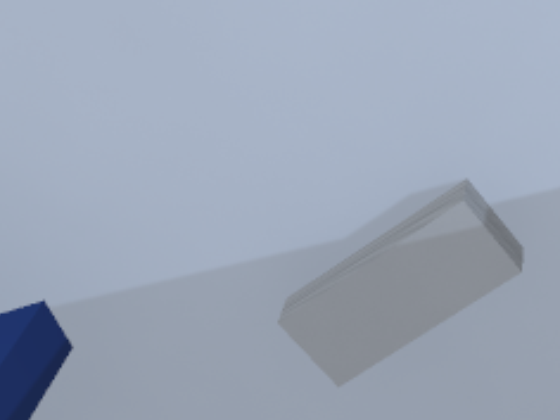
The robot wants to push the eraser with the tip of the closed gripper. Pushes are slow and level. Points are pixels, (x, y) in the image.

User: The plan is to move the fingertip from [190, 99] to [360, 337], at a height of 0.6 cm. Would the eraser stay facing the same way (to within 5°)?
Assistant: No.
